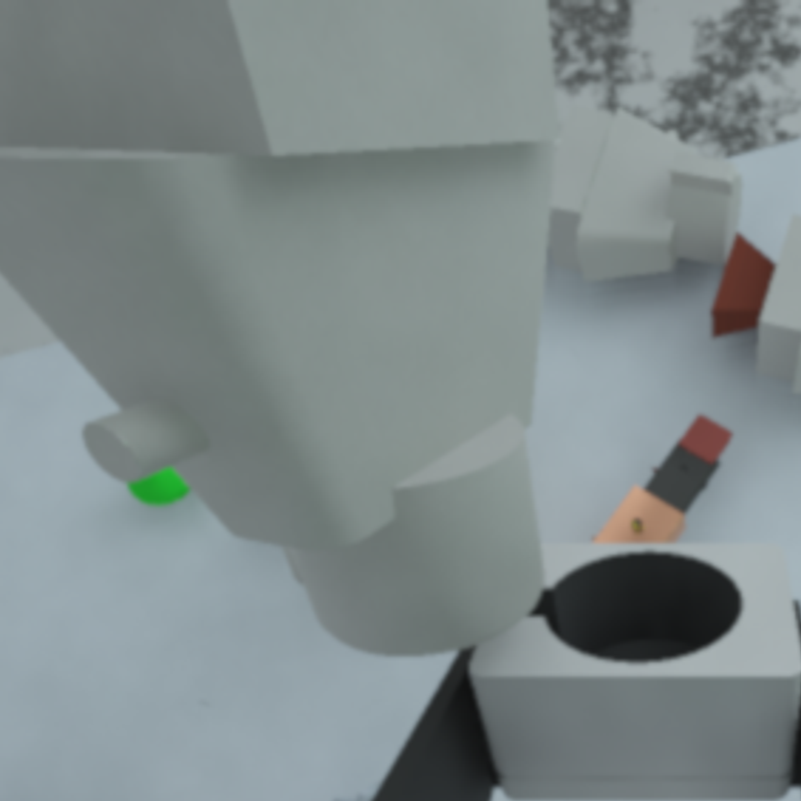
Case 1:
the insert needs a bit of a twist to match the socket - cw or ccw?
ccw
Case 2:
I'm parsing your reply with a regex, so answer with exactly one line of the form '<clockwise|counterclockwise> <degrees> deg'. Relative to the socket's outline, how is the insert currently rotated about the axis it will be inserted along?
clockwise 17 deg
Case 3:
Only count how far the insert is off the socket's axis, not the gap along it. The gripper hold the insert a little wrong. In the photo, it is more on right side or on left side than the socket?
Left side
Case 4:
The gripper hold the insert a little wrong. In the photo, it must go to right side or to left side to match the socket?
Right side
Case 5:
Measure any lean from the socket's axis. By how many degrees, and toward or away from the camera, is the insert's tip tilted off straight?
2 degrees, toward the camera.
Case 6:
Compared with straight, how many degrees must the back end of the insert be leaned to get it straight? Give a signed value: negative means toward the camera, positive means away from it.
-2°
